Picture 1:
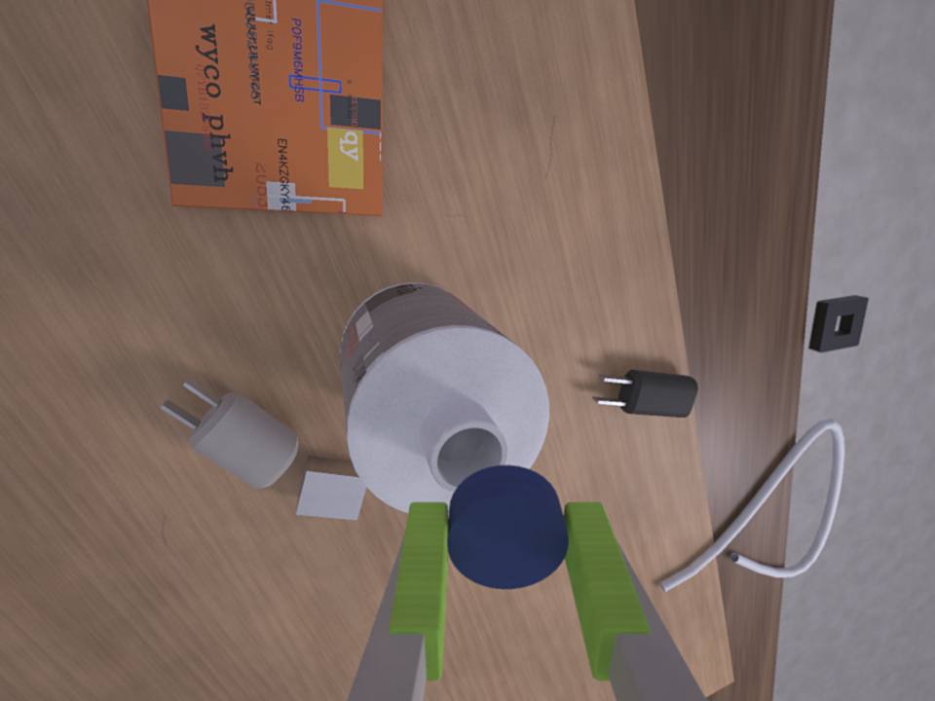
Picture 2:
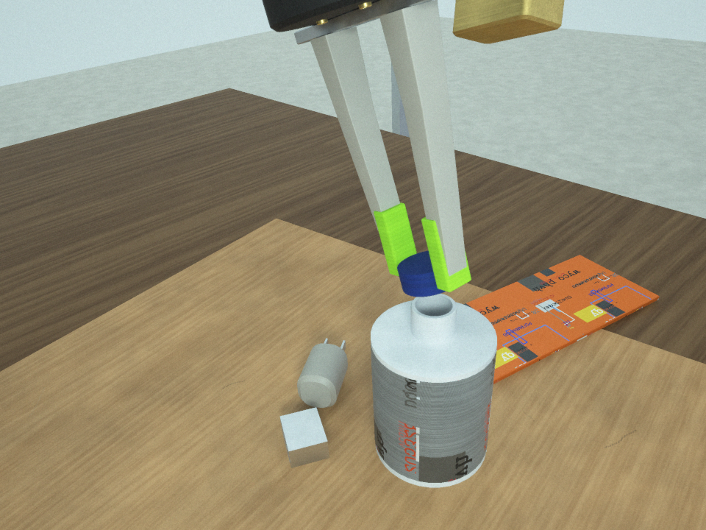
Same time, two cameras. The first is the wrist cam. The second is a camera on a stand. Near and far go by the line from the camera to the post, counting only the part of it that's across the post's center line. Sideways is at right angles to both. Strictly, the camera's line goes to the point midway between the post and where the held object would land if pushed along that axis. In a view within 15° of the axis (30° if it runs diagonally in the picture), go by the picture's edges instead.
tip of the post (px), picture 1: (470, 458)
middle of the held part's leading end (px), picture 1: (504, 510)
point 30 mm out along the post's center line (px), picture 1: (506, 525)
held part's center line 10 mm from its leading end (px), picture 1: (507, 539)
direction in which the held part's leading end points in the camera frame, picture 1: [0.00, -0.39, 0.92]
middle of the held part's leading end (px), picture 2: (431, 283)
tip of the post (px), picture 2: (433, 305)
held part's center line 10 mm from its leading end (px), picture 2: (426, 265)
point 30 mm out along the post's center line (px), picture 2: (435, 254)
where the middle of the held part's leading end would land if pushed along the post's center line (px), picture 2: (430, 312)
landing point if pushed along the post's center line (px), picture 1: (483, 473)

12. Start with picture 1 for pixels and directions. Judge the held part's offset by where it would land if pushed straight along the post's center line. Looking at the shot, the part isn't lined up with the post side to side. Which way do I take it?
Left

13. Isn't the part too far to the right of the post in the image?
Yes

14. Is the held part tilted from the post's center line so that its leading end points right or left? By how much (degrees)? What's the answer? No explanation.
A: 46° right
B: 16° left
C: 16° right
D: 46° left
C

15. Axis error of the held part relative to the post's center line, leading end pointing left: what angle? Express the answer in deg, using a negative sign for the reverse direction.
-16

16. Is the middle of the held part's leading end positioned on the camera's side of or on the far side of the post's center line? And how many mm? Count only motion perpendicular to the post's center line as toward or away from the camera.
far side, 6.8 mm

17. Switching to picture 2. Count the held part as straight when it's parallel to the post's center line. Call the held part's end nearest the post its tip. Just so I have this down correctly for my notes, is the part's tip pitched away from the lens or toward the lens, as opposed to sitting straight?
Toward

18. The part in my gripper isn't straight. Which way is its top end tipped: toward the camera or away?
Away from the camera.

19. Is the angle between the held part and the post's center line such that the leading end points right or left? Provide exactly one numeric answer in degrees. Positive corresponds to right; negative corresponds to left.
+14

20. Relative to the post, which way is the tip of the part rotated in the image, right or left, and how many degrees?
Right, 14 degrees

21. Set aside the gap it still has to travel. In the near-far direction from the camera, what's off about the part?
It's too near the camera.

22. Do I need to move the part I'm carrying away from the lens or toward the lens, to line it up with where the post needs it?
I need to move it away from the lens.
